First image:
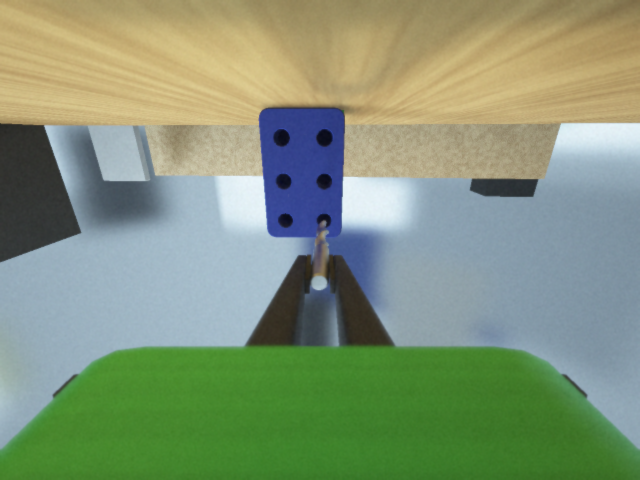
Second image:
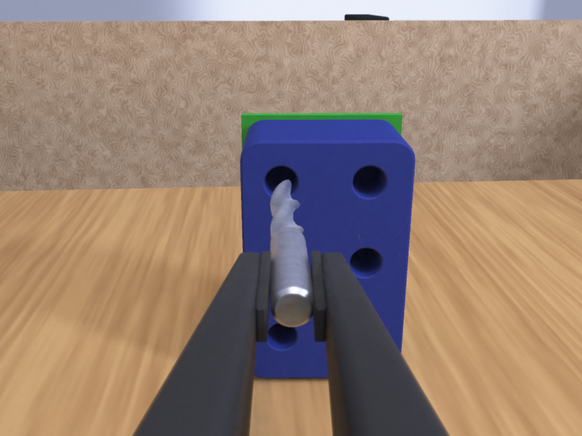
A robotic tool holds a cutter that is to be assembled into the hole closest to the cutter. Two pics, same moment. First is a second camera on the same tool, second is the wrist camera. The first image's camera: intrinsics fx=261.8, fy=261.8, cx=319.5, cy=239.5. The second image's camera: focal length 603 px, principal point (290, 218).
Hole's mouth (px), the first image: (324, 220)
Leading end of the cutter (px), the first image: (323, 225)
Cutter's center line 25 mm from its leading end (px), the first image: (322, 238)
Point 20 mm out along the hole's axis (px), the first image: (324, 228)
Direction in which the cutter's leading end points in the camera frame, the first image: [0.03, -0.37, 0.93]
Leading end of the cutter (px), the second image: (284, 192)
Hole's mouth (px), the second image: (281, 182)
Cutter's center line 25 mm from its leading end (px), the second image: (285, 217)
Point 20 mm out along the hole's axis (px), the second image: (280, 201)
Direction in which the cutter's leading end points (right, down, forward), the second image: [-0.03, -0.33, 0.94]
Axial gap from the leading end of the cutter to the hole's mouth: 11.7 mm
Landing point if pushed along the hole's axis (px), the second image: (284, 181)
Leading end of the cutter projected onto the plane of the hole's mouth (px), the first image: (323, 220)
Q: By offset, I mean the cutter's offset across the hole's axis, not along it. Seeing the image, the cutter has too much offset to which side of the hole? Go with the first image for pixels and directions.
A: The left
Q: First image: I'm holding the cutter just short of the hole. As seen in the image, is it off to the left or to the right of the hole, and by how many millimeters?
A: To the left, 1.0 mm
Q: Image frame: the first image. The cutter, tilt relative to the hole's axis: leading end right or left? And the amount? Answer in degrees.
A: 1.2° right
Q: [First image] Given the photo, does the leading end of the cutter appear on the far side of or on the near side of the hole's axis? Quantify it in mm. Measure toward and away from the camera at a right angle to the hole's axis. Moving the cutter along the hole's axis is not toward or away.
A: 0.3 mm to the far side
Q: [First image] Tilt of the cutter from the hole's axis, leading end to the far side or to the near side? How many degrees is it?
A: 0.9° to the near side
